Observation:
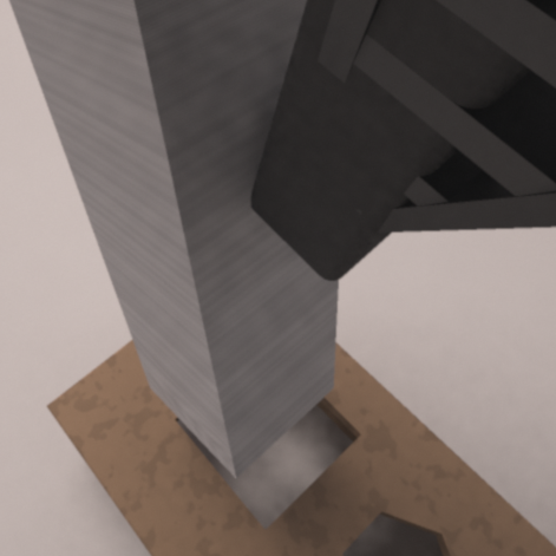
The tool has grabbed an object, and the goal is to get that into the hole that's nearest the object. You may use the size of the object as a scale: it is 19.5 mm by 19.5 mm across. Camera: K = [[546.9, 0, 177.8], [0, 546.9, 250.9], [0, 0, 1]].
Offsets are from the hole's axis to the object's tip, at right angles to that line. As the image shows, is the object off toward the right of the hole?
No
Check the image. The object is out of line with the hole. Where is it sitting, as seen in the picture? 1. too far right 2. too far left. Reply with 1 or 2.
2
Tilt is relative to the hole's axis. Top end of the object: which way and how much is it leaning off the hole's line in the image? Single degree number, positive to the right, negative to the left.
-6°
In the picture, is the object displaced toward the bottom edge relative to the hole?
No
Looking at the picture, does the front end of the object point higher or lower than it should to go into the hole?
lower
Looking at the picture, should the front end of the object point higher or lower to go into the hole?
higher
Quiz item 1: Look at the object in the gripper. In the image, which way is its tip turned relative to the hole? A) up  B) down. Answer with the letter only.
B
